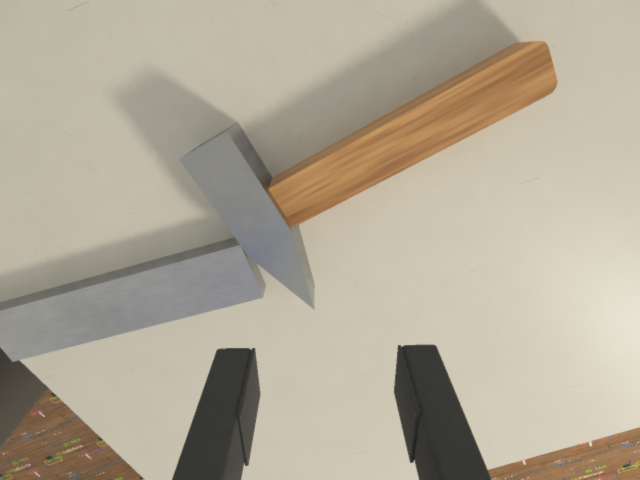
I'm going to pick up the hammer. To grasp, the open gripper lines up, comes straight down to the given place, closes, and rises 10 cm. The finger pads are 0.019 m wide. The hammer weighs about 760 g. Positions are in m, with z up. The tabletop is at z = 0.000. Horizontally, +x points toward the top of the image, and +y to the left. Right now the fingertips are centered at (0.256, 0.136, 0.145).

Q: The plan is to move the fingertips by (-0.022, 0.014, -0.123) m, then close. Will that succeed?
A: No
